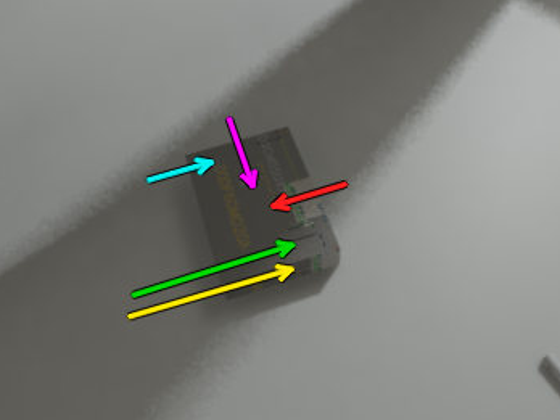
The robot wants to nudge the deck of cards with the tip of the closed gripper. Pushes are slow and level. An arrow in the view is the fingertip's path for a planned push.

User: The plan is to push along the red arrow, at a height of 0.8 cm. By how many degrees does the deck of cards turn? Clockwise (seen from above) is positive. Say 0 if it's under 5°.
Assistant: 0
